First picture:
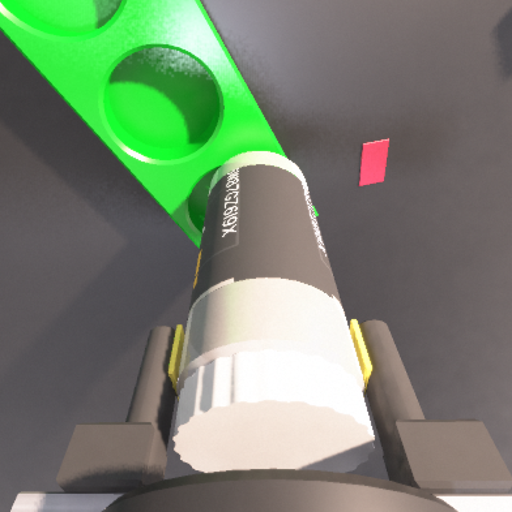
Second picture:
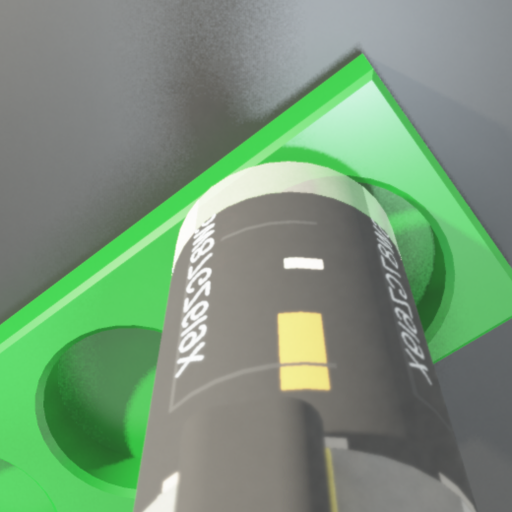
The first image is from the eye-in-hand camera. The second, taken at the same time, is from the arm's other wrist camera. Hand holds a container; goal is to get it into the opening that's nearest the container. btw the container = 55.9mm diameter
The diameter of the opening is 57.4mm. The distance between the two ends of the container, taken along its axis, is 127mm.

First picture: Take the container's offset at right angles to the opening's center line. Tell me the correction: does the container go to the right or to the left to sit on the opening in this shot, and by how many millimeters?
To the left, 15.5 millimeters
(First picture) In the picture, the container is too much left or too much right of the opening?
Too much right
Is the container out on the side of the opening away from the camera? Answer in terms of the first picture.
No
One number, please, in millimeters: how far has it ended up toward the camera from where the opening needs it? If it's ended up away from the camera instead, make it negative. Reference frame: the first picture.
+9.1 mm
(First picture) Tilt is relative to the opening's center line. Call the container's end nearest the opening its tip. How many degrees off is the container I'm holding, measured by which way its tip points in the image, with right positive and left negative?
10°
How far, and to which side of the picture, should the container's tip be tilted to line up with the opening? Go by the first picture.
10° to the left
